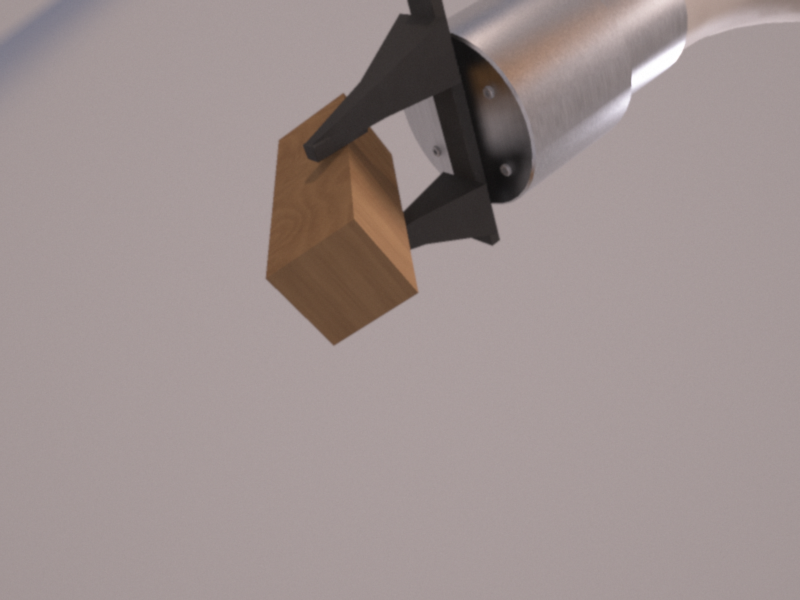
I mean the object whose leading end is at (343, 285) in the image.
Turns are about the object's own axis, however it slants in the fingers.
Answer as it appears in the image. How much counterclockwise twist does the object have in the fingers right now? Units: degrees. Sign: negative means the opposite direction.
19
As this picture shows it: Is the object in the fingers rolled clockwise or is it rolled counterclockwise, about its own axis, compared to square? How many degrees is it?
19 degrees counterclockwise
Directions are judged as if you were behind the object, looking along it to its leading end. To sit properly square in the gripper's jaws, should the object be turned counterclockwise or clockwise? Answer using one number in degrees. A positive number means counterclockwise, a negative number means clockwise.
19
